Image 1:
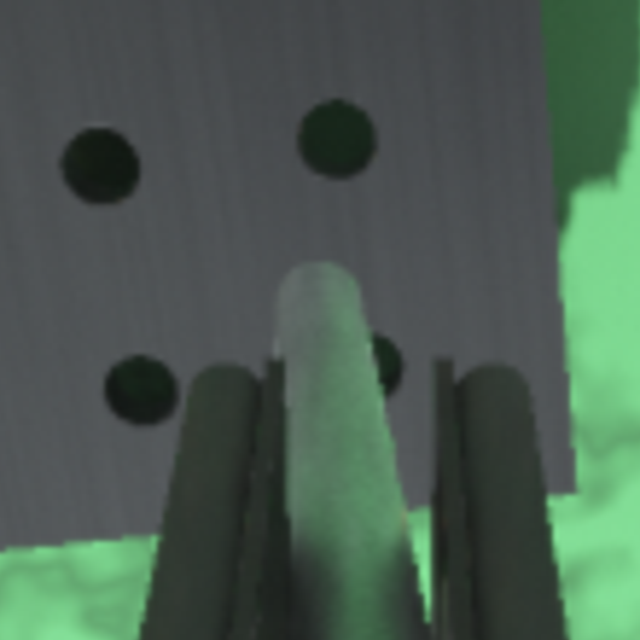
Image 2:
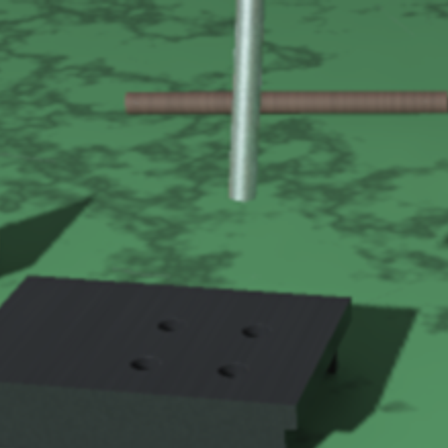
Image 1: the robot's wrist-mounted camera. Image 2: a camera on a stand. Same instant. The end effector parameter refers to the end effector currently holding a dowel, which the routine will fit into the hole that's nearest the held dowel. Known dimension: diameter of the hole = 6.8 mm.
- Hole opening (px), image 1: (337, 140)
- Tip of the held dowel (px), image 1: (318, 304)
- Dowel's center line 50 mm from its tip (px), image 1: (348, 547)
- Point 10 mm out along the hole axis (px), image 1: (332, 168)
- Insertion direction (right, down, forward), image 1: [0.02, -0.46, 0.89]
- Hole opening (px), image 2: (256, 330)
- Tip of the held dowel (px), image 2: (242, 196)
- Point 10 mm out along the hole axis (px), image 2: (253, 292)
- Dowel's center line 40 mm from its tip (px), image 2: (250, 20)
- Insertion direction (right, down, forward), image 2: [0.01, 0.86, 0.51]
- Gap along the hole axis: 35.3 mm
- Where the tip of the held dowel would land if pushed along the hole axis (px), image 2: (251, 337)
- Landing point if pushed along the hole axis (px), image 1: (338, 180)
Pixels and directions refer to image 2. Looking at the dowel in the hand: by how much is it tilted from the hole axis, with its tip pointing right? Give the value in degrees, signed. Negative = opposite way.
-6
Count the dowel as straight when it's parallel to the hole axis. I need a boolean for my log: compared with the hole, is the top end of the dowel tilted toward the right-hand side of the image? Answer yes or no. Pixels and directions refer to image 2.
yes
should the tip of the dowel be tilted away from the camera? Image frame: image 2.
yes
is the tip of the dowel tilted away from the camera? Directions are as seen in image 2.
no
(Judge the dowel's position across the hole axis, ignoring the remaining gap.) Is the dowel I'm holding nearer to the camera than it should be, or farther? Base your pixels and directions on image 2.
It's nearer than it should be.
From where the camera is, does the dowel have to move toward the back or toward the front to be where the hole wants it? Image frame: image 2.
back
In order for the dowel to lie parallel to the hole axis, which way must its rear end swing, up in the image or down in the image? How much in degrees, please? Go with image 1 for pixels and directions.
Down, 4 deg
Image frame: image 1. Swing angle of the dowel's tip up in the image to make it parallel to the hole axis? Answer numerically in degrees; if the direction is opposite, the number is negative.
4
